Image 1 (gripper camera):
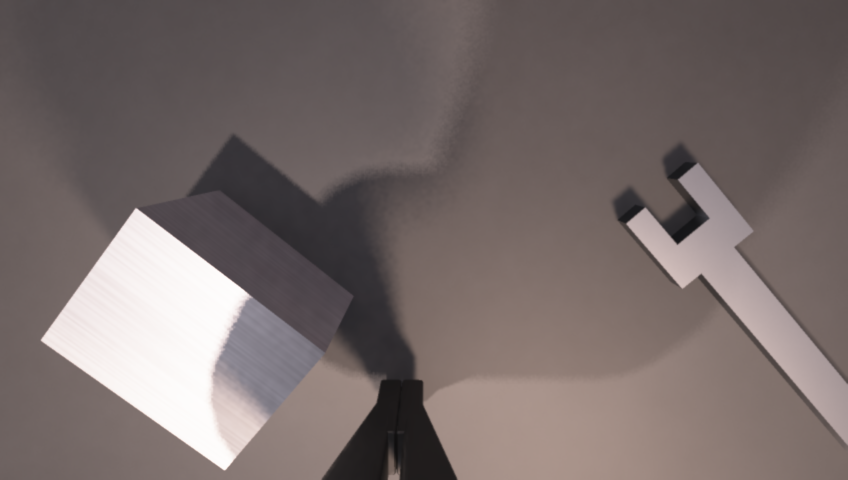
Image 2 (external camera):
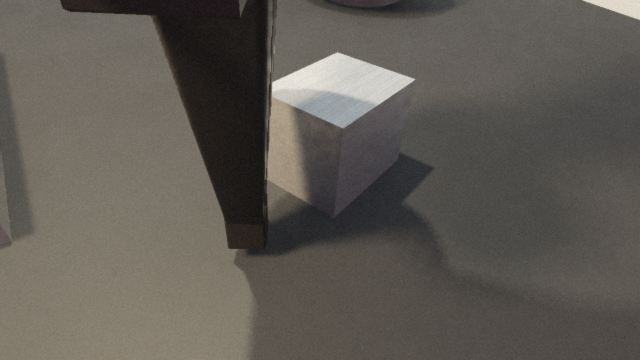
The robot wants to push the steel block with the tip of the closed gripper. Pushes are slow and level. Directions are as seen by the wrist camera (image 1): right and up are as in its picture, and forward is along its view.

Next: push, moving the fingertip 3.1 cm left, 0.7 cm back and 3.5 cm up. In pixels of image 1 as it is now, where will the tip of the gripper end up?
(316, 309)

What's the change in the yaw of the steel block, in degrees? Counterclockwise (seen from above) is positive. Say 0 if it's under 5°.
16
